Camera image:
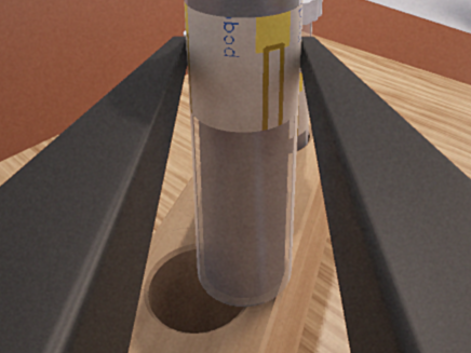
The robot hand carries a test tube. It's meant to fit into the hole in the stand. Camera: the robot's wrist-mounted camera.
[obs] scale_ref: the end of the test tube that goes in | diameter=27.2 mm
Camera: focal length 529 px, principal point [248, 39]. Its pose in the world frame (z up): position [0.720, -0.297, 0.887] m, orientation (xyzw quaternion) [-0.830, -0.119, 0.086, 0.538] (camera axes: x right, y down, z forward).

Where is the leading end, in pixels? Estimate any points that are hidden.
[244, 269]
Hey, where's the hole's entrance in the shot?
[199, 284]
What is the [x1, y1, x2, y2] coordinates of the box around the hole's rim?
[148, 245, 249, 330]
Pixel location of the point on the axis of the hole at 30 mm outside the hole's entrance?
[193, 201]
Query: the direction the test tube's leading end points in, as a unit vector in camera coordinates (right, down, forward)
[0.00, 0.92, 0.38]
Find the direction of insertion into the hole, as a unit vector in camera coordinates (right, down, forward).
[0.02, 0.91, 0.41]
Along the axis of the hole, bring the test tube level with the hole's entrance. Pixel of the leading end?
[244, 271]
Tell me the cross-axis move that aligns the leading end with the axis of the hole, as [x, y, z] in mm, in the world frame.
[-11.0, -8.1, 0.0]
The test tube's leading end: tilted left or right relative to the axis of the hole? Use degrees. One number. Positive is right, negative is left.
-1
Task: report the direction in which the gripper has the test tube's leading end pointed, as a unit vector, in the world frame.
[-0.01, -0.03, -1.00]
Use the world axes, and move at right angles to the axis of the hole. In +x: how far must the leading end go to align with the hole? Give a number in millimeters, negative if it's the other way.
-11
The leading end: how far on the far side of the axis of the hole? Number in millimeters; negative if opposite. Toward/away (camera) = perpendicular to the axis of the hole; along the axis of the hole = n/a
3
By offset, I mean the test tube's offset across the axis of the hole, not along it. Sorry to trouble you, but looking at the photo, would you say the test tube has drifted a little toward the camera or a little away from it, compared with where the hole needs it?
away
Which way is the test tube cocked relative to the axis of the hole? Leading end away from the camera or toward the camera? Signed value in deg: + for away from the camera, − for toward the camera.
-1
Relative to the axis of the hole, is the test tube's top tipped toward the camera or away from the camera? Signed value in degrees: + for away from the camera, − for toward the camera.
1
